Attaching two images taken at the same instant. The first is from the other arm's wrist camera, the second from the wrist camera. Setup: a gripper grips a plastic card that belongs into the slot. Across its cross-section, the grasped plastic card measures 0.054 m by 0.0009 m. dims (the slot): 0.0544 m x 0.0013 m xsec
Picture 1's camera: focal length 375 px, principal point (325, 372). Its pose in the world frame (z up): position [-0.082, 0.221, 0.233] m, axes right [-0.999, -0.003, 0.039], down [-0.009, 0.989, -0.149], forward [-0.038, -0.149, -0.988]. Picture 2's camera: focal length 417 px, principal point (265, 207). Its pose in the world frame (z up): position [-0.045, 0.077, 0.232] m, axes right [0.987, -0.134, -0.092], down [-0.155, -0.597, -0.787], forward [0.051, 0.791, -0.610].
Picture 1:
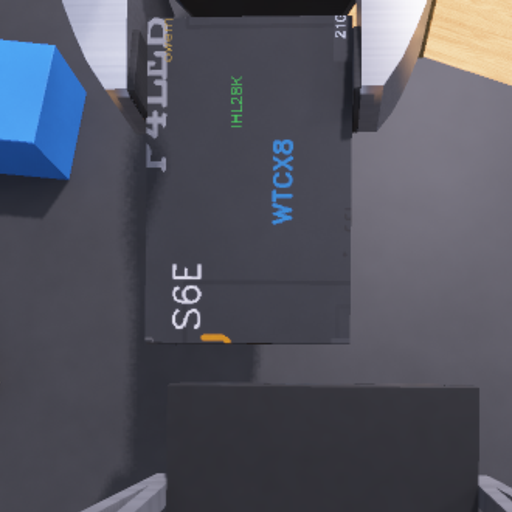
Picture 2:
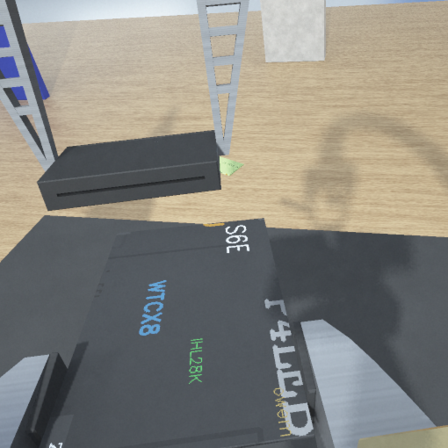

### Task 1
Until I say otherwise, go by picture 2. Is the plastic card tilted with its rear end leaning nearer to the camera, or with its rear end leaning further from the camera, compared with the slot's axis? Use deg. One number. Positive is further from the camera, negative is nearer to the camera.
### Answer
0
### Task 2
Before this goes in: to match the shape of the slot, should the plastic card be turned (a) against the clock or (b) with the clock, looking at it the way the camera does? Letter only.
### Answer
a
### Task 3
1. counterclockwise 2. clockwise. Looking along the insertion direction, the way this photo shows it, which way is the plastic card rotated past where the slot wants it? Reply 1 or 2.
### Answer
2
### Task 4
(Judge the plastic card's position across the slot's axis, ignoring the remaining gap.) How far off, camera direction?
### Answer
6 mm too far from the camera.
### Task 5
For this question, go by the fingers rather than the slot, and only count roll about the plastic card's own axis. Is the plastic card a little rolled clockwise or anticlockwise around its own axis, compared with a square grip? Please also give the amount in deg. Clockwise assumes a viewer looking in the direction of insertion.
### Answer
0°
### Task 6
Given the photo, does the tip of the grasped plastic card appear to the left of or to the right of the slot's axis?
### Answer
right
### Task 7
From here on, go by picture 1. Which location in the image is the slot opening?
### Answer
(323, 384)
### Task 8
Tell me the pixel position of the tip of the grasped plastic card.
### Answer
(247, 343)
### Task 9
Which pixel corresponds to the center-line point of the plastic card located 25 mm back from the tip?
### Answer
(248, 249)
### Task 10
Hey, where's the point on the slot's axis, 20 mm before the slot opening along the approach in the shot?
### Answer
(324, 295)
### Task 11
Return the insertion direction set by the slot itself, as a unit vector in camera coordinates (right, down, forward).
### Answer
[-0.01, 1.00, 0.00]
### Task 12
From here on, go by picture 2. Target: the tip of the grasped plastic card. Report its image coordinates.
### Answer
(191, 226)
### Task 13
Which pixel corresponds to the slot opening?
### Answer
(131, 186)
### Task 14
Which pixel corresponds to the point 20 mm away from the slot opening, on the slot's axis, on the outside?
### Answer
(122, 212)
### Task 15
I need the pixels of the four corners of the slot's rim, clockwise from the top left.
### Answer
(59, 193), (202, 176), (202, 179), (60, 196)
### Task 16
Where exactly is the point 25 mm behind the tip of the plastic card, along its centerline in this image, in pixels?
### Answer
(189, 266)
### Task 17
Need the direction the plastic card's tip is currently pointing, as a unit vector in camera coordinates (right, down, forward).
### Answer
[-0.12, -0.47, 0.87]
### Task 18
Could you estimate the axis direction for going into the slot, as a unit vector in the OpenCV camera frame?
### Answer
[-0.12, -0.47, 0.87]
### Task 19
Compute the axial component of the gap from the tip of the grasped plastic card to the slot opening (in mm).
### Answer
10 mm
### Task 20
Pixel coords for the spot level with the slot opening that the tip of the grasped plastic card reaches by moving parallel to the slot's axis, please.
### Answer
(192, 213)
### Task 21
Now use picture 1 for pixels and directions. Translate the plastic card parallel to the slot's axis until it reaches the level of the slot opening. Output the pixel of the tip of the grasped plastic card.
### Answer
(246, 381)
